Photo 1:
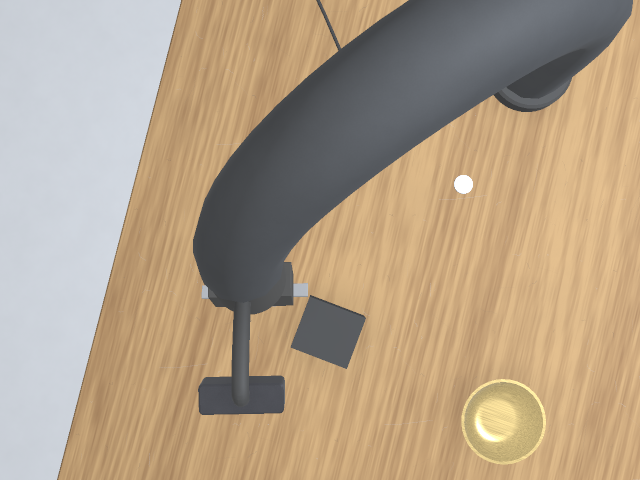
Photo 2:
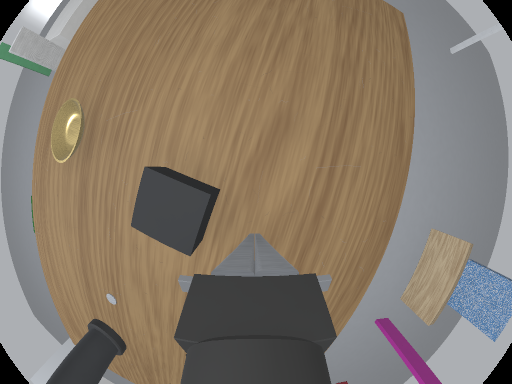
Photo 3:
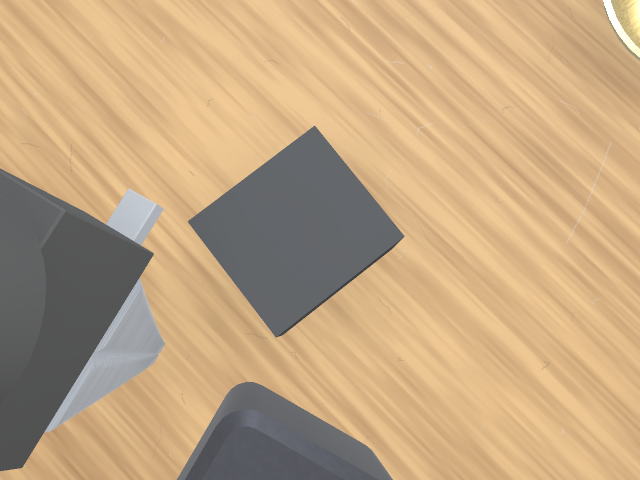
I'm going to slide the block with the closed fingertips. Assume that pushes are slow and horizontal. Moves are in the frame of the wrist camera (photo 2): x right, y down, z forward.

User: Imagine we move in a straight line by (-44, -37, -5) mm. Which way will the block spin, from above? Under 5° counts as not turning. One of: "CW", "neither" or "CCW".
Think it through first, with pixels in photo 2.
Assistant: The push goes from (254, 235) to (206, 196).
In photo 2, it goes mostly left.
The center of mass is at (175, 207). Projected to the push's height, it's at (180, 204).
The push's line passes above the center of mass.
Pushing left, above the center of mass, turns it counterclockwise.
Answer: CCW

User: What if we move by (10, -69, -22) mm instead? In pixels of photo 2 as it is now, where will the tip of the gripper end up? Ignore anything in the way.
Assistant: (266, 157)
